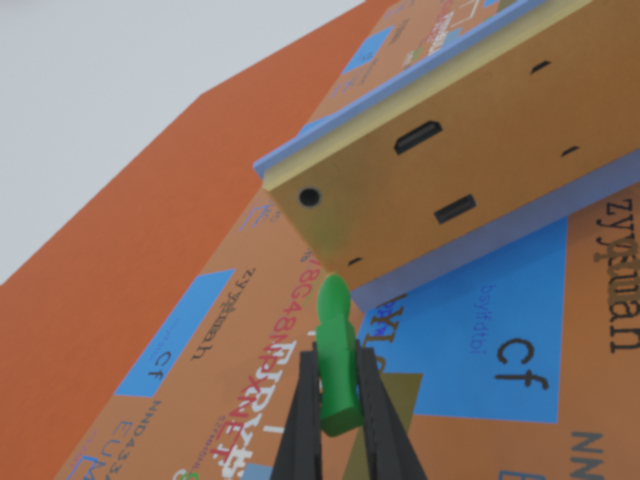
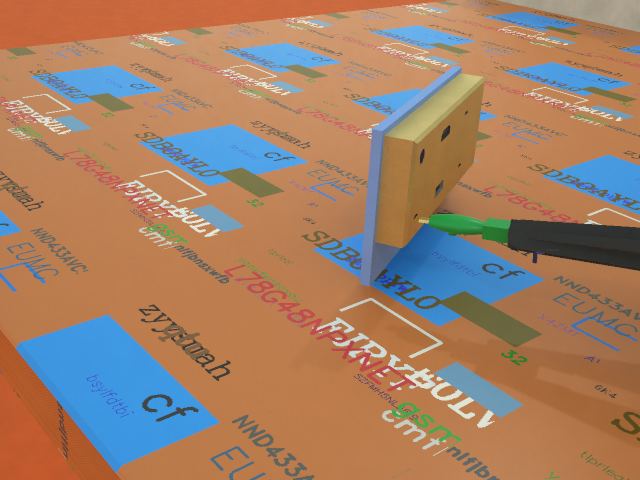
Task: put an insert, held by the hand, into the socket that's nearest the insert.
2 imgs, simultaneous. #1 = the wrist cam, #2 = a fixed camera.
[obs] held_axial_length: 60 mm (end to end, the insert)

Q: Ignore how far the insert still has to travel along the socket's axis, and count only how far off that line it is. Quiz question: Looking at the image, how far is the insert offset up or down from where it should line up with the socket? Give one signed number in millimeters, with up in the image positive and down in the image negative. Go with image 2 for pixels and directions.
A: -0.8 mm
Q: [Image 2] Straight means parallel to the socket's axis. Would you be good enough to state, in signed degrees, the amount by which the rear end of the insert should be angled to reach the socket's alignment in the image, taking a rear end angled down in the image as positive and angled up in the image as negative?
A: +4°
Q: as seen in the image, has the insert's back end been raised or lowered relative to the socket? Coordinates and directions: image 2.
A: it's been raised.
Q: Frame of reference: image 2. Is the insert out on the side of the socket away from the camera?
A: No
